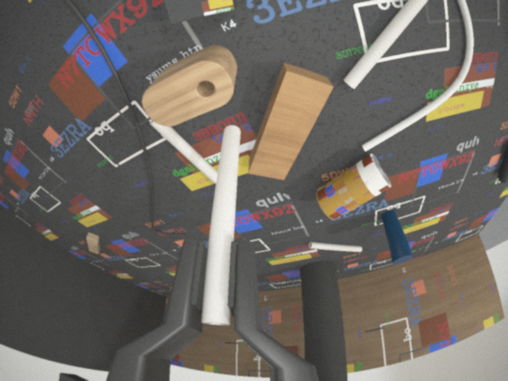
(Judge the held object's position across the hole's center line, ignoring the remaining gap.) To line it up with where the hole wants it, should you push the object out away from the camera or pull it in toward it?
Pull in
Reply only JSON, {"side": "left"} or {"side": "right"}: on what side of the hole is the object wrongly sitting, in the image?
{"side": "right"}
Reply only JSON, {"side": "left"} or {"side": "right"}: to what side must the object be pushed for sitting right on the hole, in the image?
{"side": "left"}
